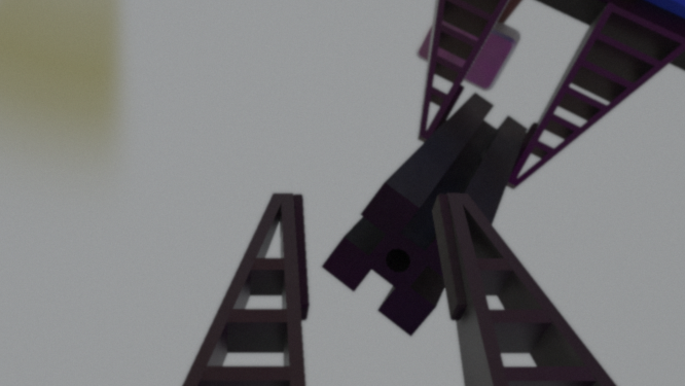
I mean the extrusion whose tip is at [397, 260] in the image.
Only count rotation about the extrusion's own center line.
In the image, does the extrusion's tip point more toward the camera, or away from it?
Toward
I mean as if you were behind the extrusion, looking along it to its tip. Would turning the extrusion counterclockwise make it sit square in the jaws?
No
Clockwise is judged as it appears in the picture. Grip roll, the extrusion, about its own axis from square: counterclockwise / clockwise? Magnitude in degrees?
7.8° clockwise
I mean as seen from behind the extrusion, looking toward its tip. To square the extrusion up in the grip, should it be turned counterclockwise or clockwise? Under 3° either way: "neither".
Clockwise
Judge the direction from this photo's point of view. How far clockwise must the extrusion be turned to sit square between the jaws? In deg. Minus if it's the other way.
-7.8
